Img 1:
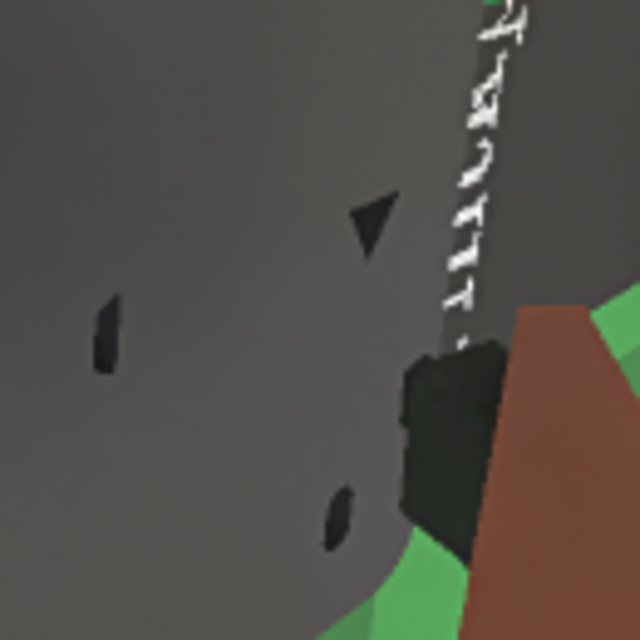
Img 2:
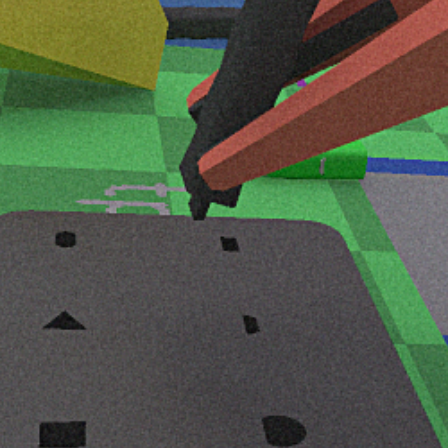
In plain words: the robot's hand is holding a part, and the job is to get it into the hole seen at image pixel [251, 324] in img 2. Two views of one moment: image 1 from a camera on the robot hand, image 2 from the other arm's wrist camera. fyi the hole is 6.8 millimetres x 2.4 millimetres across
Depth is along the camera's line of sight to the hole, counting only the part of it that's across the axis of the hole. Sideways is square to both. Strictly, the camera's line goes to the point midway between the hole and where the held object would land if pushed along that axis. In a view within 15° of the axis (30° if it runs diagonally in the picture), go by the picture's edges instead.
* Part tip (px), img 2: (196, 213)
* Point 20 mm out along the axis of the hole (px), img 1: (301, 452)
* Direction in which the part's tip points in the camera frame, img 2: [-0.40, 0.84, 0.37]
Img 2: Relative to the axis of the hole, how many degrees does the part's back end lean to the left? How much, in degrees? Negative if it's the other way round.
-16
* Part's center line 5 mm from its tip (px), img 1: (452, 429)
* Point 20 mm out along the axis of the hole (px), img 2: (262, 220)
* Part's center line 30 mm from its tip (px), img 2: (264, 42)
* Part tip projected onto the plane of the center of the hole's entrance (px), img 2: (187, 324)
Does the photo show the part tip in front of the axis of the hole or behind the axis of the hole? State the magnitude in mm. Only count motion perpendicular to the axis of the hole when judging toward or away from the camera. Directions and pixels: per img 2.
In front, 2.0 mm
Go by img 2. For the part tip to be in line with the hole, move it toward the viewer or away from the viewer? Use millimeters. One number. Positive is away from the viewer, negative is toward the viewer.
2.0
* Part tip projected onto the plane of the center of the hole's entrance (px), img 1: (212, 287)
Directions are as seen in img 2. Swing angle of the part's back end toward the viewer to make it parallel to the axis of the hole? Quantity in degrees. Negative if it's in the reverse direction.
3
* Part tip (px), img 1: (412, 393)
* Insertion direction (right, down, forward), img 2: [-0.14, 0.87, 0.47]
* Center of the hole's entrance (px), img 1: (106, 337)
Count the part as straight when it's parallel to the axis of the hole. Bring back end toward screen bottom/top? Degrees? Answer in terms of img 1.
Toward screen top, 10°
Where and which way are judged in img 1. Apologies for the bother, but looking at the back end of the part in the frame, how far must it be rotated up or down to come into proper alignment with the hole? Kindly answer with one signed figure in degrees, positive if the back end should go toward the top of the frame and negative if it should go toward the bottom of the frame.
+10°
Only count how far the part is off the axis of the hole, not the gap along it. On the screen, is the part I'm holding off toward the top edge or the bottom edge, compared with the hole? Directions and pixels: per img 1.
top
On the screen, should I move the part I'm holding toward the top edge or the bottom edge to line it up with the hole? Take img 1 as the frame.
bottom
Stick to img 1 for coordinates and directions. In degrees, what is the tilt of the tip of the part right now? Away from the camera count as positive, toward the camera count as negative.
+12°
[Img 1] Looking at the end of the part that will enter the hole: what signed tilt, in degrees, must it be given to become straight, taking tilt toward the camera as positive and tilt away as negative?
12°
